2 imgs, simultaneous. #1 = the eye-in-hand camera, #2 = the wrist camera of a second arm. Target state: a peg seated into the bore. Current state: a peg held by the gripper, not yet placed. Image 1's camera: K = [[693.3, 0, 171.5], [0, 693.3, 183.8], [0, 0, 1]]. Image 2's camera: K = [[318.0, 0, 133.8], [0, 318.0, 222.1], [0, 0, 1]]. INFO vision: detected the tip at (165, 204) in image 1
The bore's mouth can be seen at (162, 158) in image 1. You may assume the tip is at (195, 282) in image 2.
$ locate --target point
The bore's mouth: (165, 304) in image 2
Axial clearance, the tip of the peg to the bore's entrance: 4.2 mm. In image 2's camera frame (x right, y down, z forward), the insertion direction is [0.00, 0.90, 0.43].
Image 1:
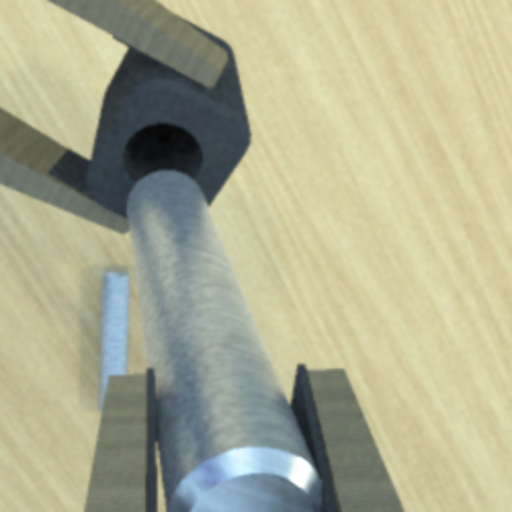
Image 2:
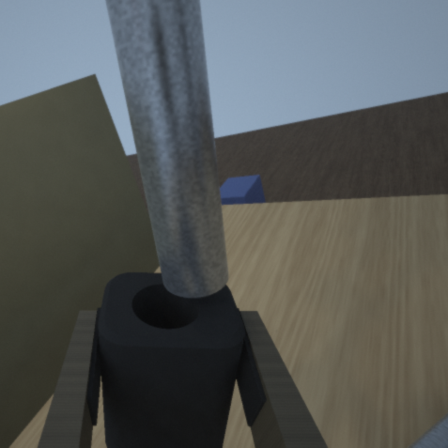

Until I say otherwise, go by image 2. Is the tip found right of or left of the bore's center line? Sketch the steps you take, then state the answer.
Tip at (195, 282), bore at (165, 304)
Gap along the axis ≈ 4.2 mm
Pushed straight in, it lands at (194, 293)
Its miss has a component of 28.2 px right
Scale that way ≈ 3.32 px/mm
Offset = 28.2 / 3.32 = 8.5 mm
Answer: right
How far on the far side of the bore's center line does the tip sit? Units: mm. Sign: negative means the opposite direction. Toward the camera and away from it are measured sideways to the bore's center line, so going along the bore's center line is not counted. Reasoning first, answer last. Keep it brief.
Image 2: tip at (195, 282), bore at (165, 304)
Image 1: tip at (165, 204), bore at (162, 158)
Let g be the gap along the axis, d the offset away from image 2's camera, and s the offset to the right in image 2
s ≈ 8.5 mm
In image 2 it looks 7.3 mm out along the axis: 0.77 g + 0.63 d - 0.04 s = 7.3
In image 1 it looks 0.9 mm across the axis (right is positive): 0.82 d - 0.57 s = 0.9
Solving: g = 4.2 mm, d = 7.0 mm
Answer: 7.0
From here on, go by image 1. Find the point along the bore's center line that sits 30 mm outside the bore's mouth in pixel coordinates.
(161, 226)
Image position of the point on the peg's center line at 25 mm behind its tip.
(176, 247)
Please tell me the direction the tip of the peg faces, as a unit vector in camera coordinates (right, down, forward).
[-0.11, -0.36, 0.93]
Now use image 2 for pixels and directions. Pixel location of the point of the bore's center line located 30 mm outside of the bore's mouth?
(170, 211)
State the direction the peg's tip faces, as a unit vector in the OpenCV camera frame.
[0.20, 0.90, 0.40]
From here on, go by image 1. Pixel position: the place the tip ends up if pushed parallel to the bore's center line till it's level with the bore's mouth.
(165, 195)
